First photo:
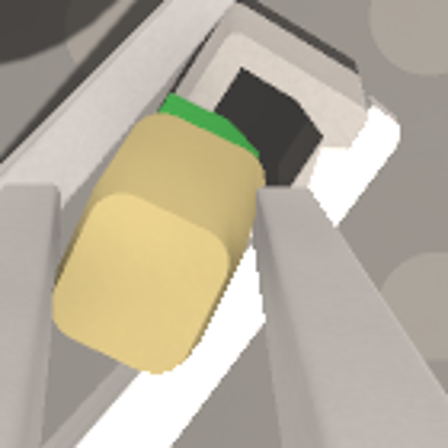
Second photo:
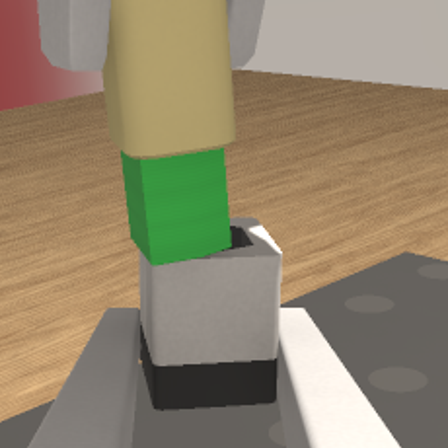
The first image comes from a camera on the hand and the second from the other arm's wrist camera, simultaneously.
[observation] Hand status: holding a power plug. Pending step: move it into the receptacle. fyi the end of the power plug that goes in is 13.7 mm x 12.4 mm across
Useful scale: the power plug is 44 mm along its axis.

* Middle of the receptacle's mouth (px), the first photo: [255, 143]
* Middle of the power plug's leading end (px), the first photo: [194, 165]
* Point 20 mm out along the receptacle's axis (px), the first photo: [256, 196]
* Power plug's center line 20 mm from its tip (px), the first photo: [172, 213]
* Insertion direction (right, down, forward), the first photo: [0.06, -0.33, 0.94]
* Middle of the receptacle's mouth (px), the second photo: [207, 237]
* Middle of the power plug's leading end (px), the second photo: [181, 245]
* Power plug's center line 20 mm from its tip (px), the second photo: [168, 110]
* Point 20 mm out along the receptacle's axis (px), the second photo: [208, 106]
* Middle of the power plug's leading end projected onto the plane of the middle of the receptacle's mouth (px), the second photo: [181, 250]
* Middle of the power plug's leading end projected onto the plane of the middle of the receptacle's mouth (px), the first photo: [195, 163]
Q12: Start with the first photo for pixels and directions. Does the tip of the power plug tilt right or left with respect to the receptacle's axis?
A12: Right
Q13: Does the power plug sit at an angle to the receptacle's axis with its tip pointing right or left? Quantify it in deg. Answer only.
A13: 5 degrees right
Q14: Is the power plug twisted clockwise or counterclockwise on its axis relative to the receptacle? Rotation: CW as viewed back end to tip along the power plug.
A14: Counterclockwise
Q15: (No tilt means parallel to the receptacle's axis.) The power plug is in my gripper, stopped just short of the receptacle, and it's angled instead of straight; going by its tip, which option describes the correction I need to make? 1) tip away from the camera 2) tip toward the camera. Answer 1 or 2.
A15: 2
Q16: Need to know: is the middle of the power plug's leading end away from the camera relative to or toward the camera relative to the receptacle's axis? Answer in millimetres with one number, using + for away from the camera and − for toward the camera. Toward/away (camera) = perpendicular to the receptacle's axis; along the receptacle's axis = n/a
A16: 3
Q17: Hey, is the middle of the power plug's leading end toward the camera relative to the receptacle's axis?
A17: No
